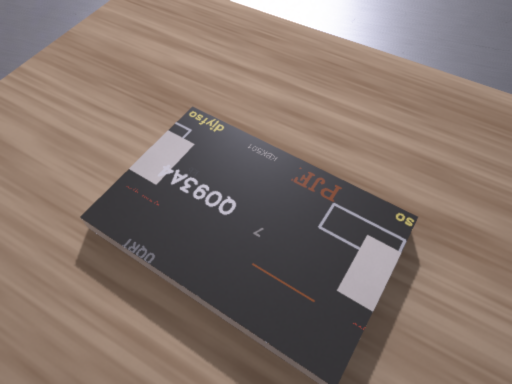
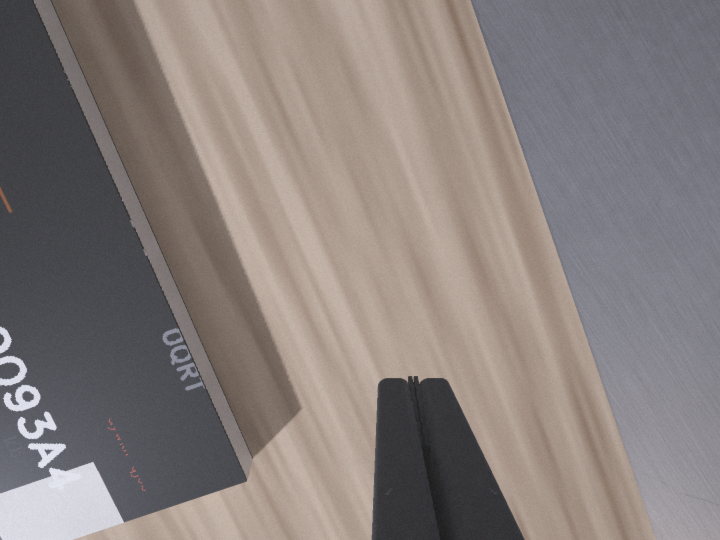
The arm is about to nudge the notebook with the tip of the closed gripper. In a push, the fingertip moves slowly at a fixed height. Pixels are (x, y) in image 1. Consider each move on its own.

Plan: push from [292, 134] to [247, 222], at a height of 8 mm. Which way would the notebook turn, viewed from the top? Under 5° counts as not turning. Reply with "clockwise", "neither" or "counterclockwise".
neither

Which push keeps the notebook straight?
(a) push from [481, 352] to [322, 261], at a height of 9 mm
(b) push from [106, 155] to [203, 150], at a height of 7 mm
(a)

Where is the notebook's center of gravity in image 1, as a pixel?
[249, 222]

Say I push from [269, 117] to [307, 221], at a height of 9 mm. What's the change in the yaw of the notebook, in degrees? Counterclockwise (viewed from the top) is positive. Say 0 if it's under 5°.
-23

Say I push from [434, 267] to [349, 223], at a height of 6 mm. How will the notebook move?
It slides, and turns counterclockwise by about 10° (seen from above).

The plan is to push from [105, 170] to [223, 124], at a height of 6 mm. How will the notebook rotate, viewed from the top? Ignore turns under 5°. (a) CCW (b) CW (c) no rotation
b

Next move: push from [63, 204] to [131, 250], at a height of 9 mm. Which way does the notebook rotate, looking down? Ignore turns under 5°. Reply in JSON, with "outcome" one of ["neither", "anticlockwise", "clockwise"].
{"outcome": "anticlockwise"}

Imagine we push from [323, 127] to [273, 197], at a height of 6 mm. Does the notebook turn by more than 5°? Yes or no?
No

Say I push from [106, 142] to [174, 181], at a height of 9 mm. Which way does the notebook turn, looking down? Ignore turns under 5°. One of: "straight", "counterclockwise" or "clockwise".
straight

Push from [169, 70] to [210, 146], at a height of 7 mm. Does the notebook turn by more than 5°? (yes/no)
no

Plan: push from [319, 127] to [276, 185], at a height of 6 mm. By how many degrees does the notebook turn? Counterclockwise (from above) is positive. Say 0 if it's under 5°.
0
